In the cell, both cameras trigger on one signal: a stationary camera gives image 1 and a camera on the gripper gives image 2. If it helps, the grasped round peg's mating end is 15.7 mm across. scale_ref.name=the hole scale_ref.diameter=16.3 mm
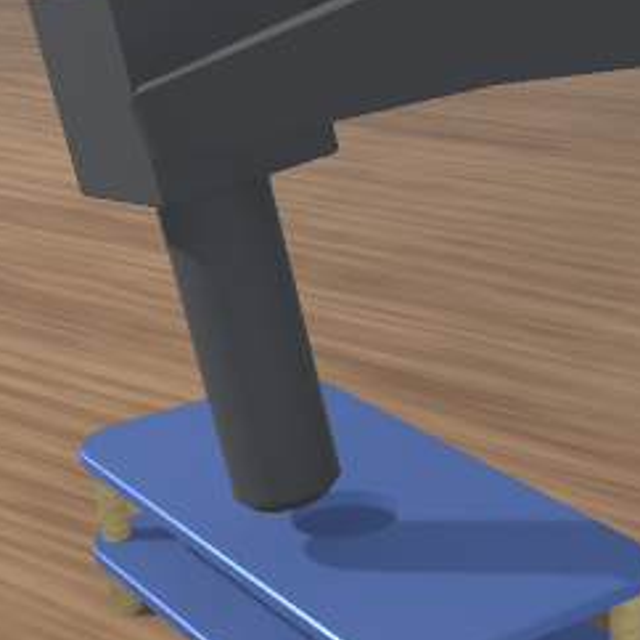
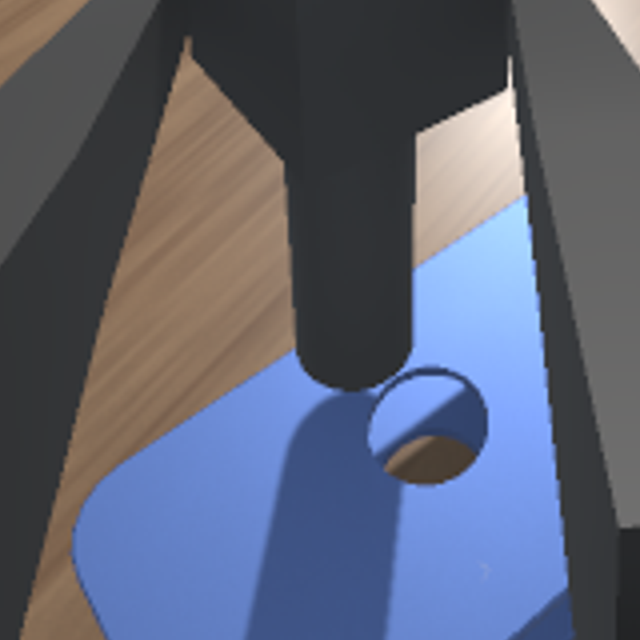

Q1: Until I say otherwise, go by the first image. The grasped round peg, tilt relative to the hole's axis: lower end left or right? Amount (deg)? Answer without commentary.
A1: right, 9°
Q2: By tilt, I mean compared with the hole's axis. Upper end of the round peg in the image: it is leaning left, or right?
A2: left
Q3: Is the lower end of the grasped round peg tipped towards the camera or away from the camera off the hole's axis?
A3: towards
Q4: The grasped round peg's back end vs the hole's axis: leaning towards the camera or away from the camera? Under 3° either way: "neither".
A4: away
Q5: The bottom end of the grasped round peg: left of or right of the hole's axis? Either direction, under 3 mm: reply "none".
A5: left
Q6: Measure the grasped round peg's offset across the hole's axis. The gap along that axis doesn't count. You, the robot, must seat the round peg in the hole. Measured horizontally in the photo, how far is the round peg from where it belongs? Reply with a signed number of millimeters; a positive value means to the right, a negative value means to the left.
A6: -8 mm
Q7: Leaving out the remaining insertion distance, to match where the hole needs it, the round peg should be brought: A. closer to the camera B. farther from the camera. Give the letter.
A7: B
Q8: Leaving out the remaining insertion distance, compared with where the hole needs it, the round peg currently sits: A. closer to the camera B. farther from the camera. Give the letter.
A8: A
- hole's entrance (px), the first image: [344, 513]
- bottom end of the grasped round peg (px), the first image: [290, 495]
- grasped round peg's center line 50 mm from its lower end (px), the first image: [202, 151]
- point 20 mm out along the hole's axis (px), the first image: [334, 388]
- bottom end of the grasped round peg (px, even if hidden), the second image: [355, 350]
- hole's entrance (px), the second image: [428, 423]
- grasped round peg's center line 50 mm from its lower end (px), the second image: [347, 54]
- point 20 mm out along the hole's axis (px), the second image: [422, 344]
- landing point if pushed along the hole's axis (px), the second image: [359, 380]
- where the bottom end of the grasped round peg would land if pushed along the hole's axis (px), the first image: [294, 544]
